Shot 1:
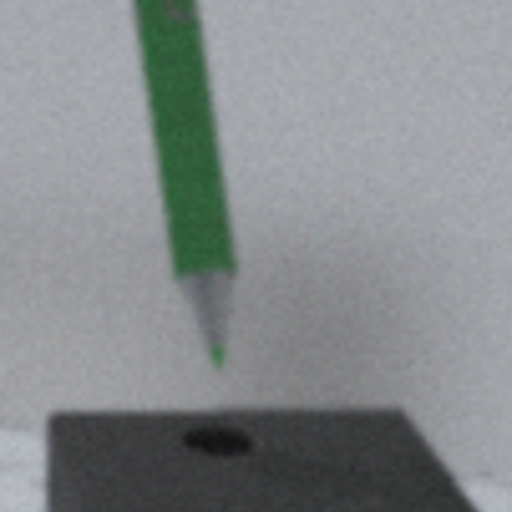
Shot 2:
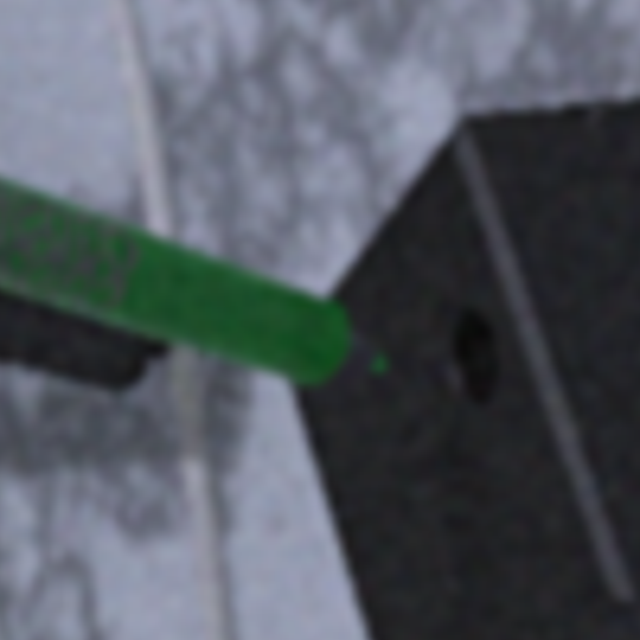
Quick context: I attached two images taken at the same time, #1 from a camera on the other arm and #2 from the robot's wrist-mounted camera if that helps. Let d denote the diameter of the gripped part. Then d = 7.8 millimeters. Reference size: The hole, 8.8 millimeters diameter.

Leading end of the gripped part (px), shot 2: (383,365)
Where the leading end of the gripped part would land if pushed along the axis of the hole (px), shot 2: (472,353)
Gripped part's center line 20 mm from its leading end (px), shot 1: (194,200)
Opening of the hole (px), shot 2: (472,356)
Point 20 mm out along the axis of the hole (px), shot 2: (271,383)
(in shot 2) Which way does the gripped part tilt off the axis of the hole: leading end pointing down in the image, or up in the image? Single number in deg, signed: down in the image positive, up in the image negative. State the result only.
+15.7
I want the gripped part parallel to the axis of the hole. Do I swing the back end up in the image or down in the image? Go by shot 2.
Down
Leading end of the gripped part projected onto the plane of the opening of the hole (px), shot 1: (215,439)
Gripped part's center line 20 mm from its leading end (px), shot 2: (248,318)
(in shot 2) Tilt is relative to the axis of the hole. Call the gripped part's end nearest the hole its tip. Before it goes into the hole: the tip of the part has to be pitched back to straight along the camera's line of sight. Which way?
Toward the lens
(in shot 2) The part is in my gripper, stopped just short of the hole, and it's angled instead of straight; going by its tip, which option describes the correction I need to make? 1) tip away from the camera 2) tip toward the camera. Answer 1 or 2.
2
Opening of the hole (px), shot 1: (217,439)
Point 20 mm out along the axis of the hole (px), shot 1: (227,278)
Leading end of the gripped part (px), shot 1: (220,370)
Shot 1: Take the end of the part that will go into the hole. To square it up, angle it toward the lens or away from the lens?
Away from the lens
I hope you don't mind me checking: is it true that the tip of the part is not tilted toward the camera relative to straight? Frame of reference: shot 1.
No
